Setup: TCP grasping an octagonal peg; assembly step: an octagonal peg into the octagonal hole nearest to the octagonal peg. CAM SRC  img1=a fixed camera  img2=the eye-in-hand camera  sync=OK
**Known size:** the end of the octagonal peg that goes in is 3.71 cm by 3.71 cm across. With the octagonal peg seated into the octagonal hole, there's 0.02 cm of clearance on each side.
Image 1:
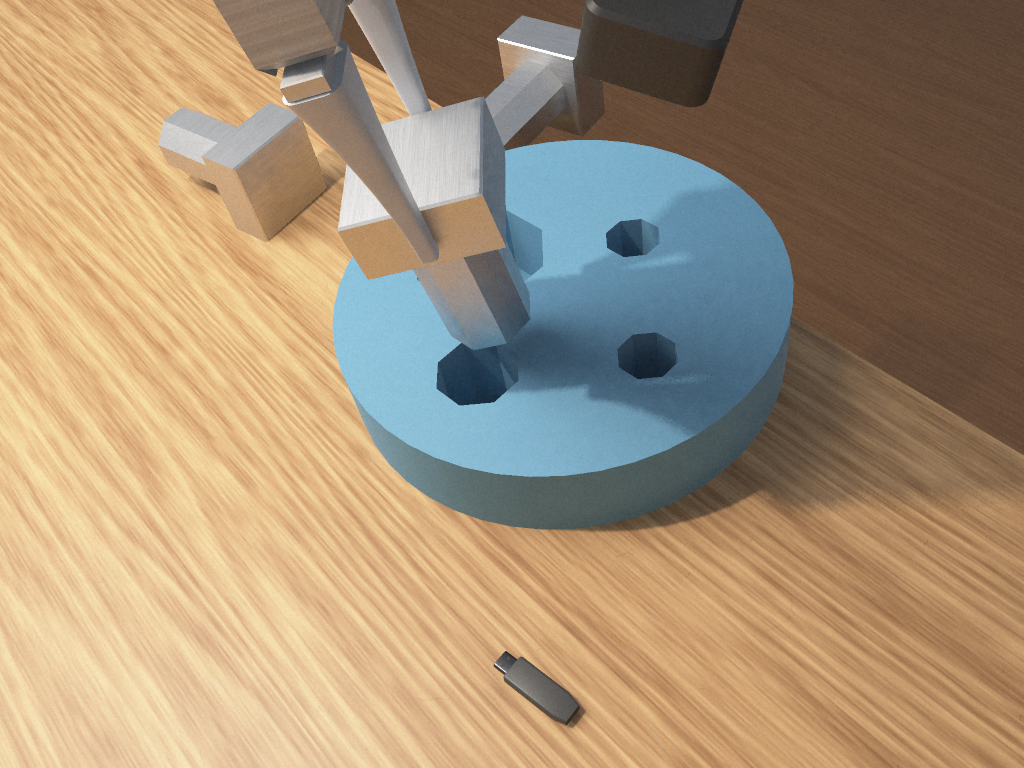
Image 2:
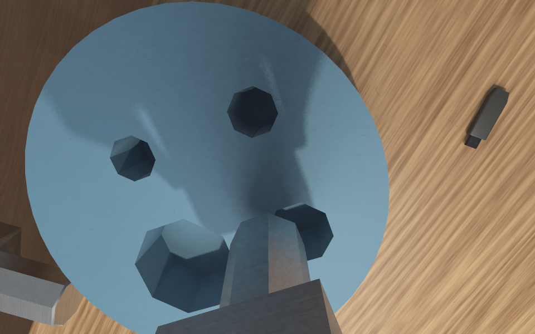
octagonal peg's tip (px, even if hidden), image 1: (491, 316)
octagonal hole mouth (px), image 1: (477, 371)
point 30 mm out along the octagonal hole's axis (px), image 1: (465, 327)
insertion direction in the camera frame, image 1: [0.14, 0.62, 0.77]
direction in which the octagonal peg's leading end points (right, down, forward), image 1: [0.30, 0.57, 0.76]
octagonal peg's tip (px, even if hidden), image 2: (267, 243)
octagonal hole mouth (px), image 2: (299, 233)
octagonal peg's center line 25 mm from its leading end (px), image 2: (267, 276)
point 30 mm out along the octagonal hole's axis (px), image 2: (299, 261)
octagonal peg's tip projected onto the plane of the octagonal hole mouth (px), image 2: (270, 227)
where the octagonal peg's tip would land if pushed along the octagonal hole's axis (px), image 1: (497, 344)
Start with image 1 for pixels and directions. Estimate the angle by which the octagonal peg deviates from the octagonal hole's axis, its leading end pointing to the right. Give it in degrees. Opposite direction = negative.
+9.6
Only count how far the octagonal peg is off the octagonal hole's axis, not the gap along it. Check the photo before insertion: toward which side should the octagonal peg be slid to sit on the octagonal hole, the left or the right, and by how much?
The left, 12.2 mm
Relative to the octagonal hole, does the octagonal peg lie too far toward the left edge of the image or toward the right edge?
It lies too far toward the right edge.
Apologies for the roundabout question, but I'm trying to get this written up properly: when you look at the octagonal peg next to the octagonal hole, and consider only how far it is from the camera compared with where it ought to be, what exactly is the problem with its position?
It's too far from the camera
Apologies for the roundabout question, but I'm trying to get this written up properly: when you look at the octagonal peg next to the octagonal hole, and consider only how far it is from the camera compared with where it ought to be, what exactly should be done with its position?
Move it closer to the camera
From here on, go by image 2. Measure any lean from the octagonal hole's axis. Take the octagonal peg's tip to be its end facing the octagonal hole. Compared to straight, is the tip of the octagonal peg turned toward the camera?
Yes
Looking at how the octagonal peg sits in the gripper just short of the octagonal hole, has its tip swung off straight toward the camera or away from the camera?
Its tip has swung 7.8° toward the camera.
